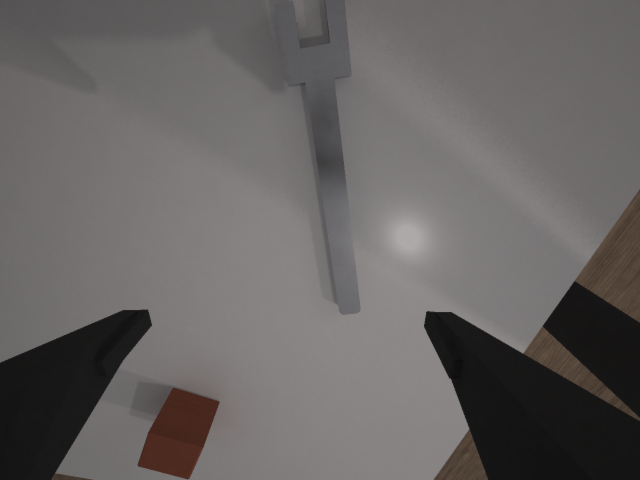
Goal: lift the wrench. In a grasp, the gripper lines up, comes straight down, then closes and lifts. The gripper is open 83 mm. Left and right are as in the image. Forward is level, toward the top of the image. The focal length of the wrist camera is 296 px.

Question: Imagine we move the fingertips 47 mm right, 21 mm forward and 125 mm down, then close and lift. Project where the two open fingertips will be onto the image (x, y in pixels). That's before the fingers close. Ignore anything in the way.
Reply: [313, 174] and [438, 175]

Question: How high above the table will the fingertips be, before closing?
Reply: 5 mm

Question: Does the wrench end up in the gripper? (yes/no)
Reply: yes

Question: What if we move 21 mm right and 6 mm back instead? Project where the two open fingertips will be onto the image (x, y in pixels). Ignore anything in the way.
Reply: [223, 331] and [491, 333]

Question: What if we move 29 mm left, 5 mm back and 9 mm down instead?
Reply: [84, 310] and [328, 312]

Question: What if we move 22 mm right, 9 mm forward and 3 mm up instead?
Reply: [216, 296] and [509, 298]

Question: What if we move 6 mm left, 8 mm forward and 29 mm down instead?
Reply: [171, 253] and [388, 254]

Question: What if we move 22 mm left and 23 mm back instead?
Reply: [100, 374] and [348, 376]

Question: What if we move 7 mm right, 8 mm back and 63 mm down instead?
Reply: [233, 254] and [396, 254]

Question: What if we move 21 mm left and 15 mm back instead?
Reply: [97, 355] and [353, 357]
